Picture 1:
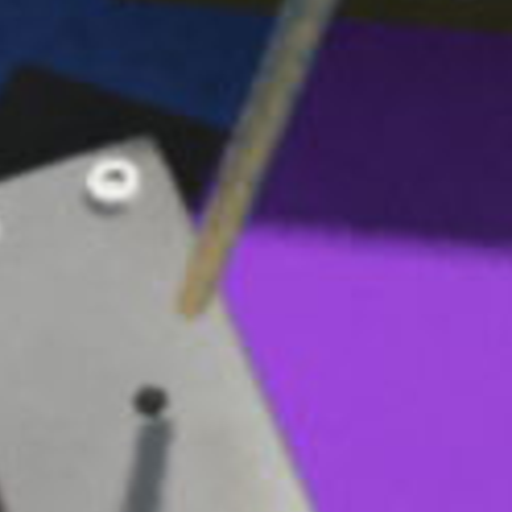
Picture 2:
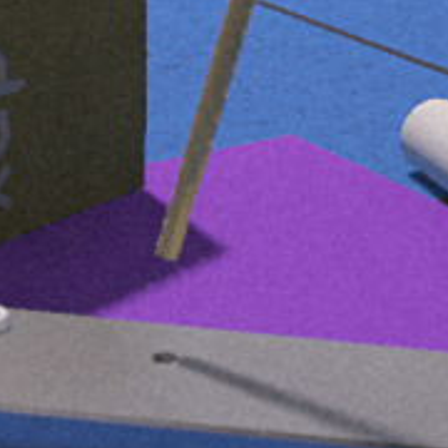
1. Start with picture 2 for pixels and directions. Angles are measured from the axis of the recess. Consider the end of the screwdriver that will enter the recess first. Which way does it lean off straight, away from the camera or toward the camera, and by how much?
Toward the camera, 7°

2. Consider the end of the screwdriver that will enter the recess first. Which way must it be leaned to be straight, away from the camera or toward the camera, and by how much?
Away from the camera, 7°

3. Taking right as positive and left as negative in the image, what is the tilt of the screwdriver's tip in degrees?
-15°

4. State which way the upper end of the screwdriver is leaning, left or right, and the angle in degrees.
Right, 15 degrees

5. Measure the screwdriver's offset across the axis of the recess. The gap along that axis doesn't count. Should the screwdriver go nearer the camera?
Yes
